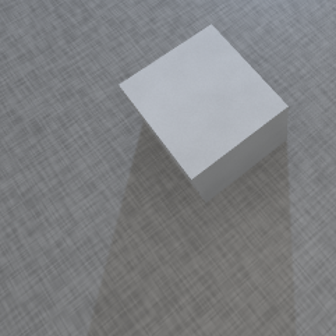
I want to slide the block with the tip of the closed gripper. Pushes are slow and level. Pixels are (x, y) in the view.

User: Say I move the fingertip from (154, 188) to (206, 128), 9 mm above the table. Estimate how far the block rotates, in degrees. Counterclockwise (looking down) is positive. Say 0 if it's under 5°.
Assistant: 0
